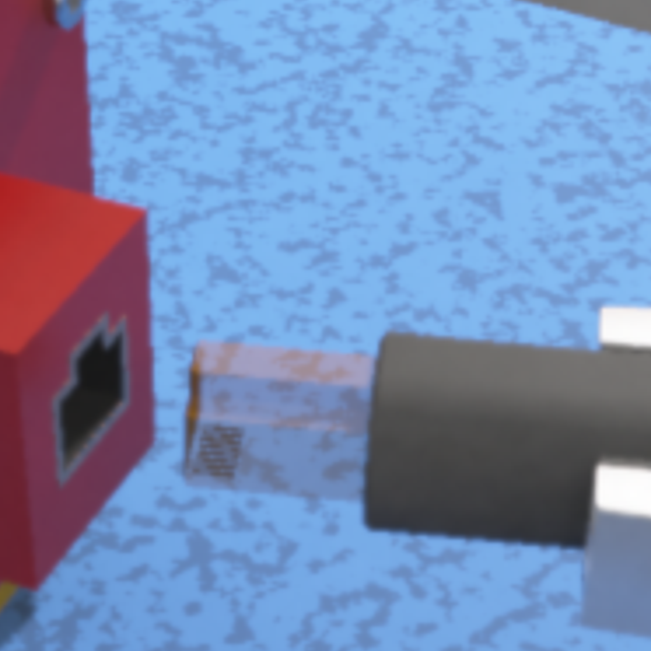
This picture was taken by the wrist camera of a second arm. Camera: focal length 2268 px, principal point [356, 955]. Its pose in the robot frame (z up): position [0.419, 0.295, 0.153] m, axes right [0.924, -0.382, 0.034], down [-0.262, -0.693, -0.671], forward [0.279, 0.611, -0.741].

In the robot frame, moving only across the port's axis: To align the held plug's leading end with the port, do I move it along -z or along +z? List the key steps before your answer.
Move toward the bottom of the picture ≈ 1.1 mm, along [-0.42, -0.44, -0.80]
Move to the far side ≈ 0.8 mm, along [0.55, 0.57, -0.61]
z: 1.1 × -0.8 + 0.8 × -0.61 = -1.4 mm
Final answer: -z
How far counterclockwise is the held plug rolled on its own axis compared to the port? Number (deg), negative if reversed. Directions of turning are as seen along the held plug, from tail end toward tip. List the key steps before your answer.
Across its tip, its midline runs from [192, 367] to [192, 459]
Matched to the port, that would run from [191, 368] to [192, 457]
So it's rolled about 3° clockwise
Final answer: -3
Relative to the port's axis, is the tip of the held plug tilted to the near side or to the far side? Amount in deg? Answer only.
14° to the near side
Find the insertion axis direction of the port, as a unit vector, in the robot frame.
[-0.72, 0.70, 0.00]
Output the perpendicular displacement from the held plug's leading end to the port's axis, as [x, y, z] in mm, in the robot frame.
[0.0, 0.0, -1.4]
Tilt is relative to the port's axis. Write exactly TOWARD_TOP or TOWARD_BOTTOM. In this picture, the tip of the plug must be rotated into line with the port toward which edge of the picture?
TOWARD_TOP
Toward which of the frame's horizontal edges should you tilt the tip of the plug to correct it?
Toward the top edge
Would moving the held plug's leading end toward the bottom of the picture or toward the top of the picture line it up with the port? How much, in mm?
1.1 mm down
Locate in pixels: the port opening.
[92, 401]
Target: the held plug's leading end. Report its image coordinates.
[192, 414]
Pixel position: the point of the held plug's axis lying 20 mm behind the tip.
[431, 435]
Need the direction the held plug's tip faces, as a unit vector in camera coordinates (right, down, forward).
[-1.00, -0.10, 0.02]
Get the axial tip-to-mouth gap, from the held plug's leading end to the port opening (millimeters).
9.3
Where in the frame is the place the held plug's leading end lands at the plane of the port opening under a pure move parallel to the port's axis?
[91, 387]
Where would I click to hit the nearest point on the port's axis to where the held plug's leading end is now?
[192, 427]
